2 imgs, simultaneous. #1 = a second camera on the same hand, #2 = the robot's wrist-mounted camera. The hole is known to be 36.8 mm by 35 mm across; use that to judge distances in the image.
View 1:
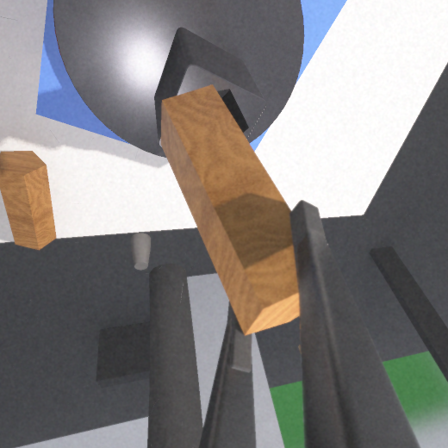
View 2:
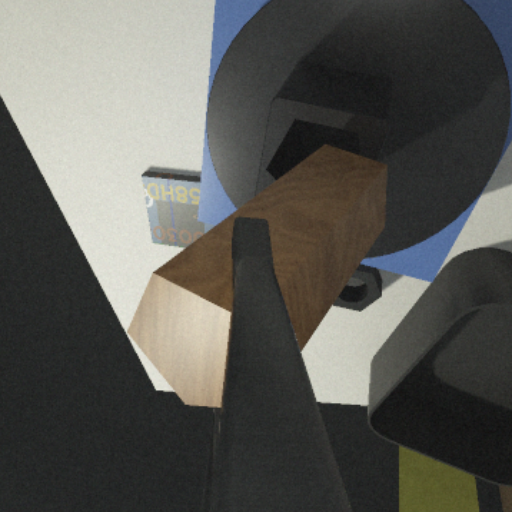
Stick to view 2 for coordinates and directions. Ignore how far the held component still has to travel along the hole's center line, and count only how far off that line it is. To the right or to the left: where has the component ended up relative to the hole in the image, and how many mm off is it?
To the right, 12 mm
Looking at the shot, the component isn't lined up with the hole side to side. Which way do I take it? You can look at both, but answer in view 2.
Left
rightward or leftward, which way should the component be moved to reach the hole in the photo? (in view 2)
leftward
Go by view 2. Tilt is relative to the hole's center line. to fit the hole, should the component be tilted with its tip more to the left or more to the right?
left
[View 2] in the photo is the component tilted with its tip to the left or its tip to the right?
right
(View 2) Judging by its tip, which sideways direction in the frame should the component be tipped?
Left
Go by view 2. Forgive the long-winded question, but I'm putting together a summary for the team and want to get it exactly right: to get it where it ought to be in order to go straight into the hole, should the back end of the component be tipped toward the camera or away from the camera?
Away
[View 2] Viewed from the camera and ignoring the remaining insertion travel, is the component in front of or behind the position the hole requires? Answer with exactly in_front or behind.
behind
